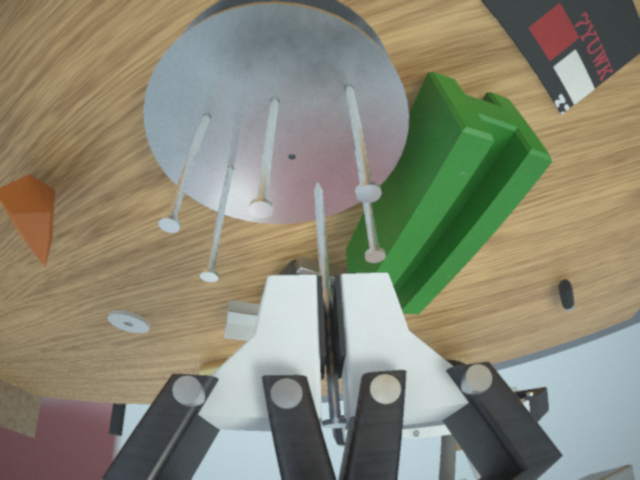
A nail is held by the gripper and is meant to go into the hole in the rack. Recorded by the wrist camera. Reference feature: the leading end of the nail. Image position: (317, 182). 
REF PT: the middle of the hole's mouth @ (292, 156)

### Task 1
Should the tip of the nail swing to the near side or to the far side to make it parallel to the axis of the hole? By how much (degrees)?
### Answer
2.2° to the near side
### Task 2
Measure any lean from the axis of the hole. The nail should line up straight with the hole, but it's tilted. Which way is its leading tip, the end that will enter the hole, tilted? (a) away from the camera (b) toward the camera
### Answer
a
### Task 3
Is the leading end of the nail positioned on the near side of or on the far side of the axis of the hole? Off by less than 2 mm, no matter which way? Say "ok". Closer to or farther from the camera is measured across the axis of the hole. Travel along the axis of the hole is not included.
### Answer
Near side
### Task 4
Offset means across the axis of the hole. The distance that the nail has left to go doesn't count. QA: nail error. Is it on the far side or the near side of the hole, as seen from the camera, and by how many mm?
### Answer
Near side, 3.6 mm
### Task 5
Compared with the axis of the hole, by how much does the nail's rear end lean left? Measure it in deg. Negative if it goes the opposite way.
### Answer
-1.5
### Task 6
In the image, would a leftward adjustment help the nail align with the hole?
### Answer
Yes
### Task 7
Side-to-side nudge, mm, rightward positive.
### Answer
-7.4 mm
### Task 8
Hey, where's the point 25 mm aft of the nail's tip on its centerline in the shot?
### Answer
(323, 255)
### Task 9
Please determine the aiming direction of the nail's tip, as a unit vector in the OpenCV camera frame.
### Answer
[-0.05, -0.77, 0.64]
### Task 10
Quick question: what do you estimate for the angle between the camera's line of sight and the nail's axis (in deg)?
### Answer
40.9
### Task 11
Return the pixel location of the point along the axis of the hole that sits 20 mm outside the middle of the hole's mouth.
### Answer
(290, 203)
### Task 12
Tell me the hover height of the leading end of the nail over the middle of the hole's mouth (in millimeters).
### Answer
15.6
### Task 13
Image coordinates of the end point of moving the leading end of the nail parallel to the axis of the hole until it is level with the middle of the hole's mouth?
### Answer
(316, 147)
